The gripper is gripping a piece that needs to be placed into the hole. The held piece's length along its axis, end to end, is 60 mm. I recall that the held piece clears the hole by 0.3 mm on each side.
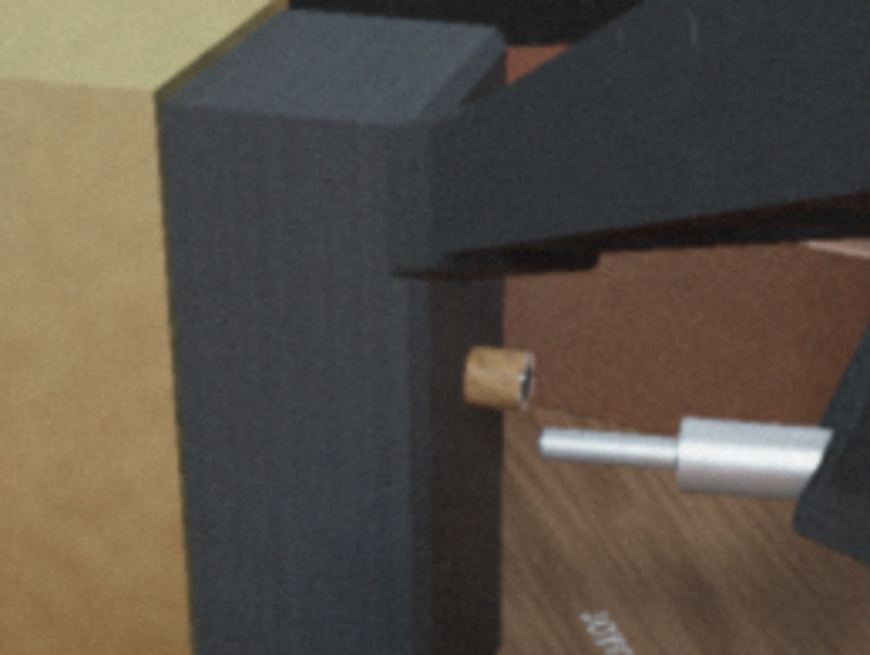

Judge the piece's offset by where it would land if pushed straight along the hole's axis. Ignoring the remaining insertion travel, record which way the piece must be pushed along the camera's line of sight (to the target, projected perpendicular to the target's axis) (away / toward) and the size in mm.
Toward, 4.2 mm

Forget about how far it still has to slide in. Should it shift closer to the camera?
Yes

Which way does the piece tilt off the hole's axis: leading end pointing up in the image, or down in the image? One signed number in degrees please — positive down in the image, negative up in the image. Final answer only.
+2.4

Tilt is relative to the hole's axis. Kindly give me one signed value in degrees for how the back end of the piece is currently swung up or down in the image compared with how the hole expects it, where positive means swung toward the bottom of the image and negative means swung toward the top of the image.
-2.4°

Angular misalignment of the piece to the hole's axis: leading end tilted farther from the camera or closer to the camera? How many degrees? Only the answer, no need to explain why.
2.7° closer

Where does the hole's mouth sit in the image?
(526, 382)

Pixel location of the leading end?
(540, 443)

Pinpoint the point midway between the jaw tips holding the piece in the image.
(845, 499)

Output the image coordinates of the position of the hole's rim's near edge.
(523, 381)

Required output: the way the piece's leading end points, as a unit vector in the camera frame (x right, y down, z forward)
[-0.98, -0.08, 0.16]

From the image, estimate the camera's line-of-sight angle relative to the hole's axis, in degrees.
78.0

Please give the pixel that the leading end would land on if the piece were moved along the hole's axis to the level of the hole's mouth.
(526, 441)

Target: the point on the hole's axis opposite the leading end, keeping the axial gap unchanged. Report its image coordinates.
(540, 384)
